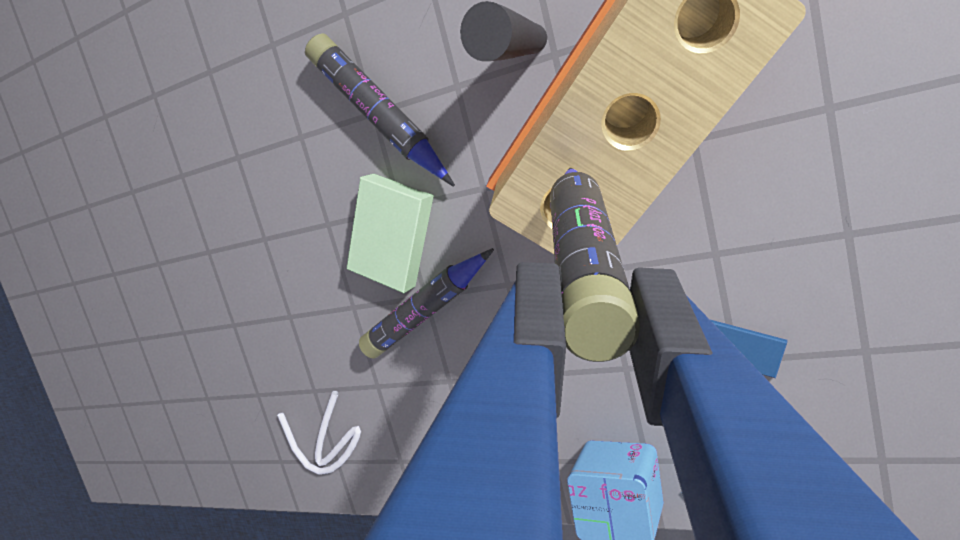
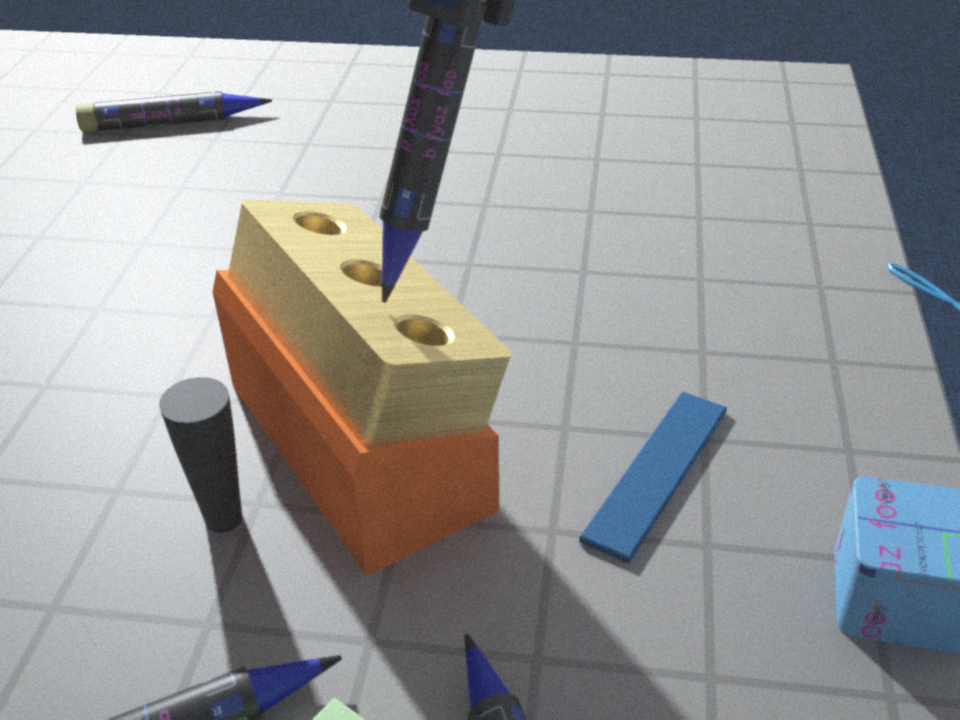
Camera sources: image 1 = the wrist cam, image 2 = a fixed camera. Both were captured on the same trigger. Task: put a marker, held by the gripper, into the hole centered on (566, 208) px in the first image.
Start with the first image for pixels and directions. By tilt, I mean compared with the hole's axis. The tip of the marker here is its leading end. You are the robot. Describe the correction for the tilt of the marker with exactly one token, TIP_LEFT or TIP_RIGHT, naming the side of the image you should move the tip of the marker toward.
TIP_RIGHT
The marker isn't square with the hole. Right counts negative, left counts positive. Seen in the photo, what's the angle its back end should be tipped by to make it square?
3°
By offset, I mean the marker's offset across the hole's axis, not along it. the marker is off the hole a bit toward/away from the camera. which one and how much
toward, 15.3 mm
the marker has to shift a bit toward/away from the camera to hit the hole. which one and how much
away, 15.3 mm
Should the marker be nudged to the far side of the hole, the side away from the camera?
Yes
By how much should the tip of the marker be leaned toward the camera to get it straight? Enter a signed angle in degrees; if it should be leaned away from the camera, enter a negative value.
2°
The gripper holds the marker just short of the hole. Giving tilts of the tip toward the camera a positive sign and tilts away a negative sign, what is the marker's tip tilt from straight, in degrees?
-2°
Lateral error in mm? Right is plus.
1.4 mm
